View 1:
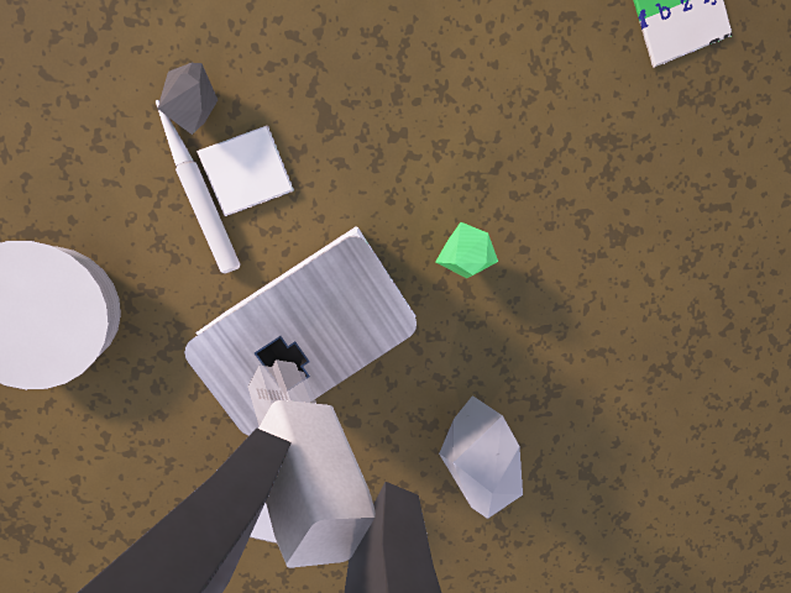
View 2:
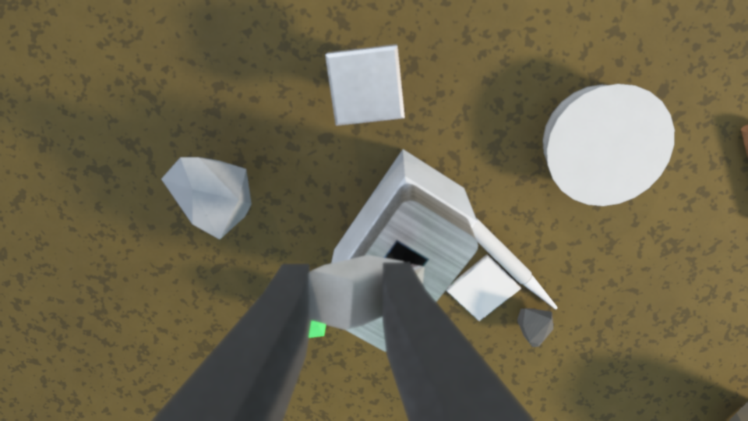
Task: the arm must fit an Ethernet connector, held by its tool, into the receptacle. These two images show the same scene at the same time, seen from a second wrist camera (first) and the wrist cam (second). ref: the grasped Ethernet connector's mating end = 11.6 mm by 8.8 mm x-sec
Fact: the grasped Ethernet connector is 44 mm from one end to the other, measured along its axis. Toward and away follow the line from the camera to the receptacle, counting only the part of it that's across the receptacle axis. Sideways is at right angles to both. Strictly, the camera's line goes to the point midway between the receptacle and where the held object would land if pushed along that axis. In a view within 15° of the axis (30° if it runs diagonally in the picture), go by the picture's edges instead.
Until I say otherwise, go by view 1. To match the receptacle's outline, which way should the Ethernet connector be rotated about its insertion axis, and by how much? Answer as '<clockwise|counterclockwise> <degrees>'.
clockwise 33
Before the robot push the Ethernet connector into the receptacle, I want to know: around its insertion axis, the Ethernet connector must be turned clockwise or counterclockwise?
Clockwise
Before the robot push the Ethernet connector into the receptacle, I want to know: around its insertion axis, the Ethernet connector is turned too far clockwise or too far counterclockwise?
Too far counterclockwise
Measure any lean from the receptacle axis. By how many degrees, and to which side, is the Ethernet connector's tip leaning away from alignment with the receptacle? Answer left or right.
29 degrees, left
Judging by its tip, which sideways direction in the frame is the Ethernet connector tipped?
Left
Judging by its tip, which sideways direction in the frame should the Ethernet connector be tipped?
Right
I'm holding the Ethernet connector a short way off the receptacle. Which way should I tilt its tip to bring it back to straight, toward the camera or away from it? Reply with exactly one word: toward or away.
away
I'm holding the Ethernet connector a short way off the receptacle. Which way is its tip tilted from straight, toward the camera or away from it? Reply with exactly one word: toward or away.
toward
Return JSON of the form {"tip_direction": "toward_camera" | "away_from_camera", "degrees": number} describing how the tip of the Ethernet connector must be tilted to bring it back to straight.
{"tip_direction": "away_from_camera", "degrees": 18}
